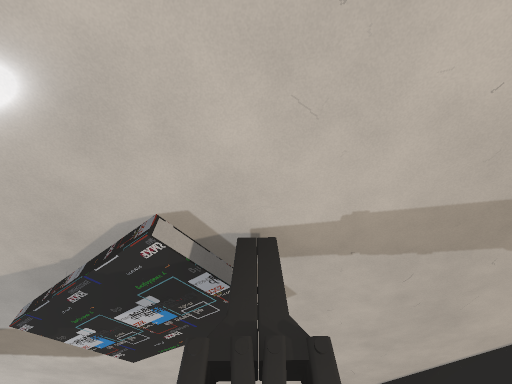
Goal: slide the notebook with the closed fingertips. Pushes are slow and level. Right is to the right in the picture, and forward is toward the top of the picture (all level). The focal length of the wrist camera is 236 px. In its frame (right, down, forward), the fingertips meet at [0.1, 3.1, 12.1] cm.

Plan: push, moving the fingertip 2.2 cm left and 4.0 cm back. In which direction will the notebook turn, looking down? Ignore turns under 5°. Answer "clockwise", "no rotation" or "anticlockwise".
clockwise
